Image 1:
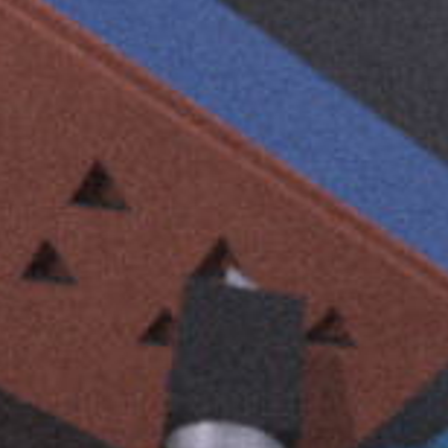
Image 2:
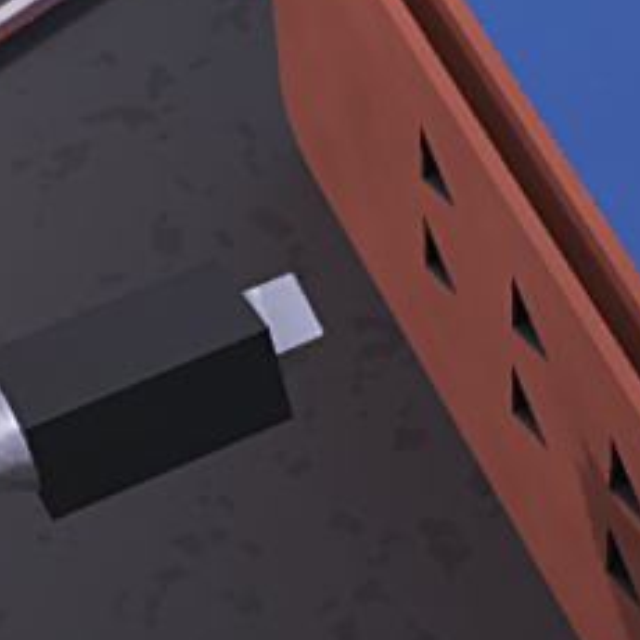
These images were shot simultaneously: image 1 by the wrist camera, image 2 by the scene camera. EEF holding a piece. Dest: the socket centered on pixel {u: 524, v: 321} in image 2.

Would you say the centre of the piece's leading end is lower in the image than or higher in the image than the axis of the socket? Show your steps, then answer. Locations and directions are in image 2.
Tip at (308, 314), socket at (524, 321)
Gap along the axis ≈ 27.8 mm
Pushed straight in, it lands at (510, 229)
Its miss has a component of 90.2 px toward the top of the picture
Scale that way ≈ 7.93 px/mm
Offset = 90.2 / 7.93 = 11.4 mm
So: Higher
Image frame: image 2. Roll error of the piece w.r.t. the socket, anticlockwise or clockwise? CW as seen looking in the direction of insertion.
Anticlockwise
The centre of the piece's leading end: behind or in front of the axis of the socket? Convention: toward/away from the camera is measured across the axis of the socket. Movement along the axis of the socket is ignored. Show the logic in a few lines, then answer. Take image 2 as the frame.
Image 2: tip at (308, 314), socket at (524, 321)
Image 1: tip at (240, 292), socket at (220, 265)
Let g be the gap along the axis, d the offset away from image 2's camera, and s the offset downward in image 2
s ≈ -11.4 mm
In image 2 it looks 24.1 mm out along the axis: 0.97 g + 0.25 d = 24.1
In image 1 it looks 3.8 mm across the axis (right is positive): -0.87 d + 0.5 s = 3.8
Solving: g = 27.7 mm, d = -10.9 mm
So: In front
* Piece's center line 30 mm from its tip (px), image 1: (230, 414)
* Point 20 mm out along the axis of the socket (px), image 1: (213, 331)
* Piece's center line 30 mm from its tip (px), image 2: (80, 409)
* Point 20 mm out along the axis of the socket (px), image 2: (383, 381)
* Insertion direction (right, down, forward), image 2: [0.89, -0.34, 0.30]
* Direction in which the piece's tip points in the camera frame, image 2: [0.89, -0.34, 0.30]
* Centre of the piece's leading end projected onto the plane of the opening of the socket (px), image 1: (248, 198)
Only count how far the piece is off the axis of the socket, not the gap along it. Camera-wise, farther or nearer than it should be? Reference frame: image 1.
Nearer
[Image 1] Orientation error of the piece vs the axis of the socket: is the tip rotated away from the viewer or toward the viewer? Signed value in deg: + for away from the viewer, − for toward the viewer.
0
